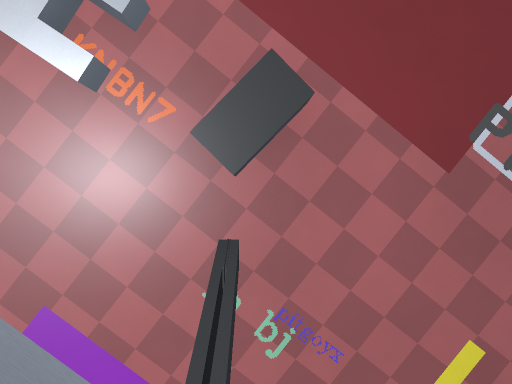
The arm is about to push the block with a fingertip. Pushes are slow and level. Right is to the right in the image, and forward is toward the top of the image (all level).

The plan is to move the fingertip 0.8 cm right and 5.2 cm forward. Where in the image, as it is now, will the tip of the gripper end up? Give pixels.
[245, 148]

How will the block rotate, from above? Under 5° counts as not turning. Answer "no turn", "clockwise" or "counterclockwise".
clockwise
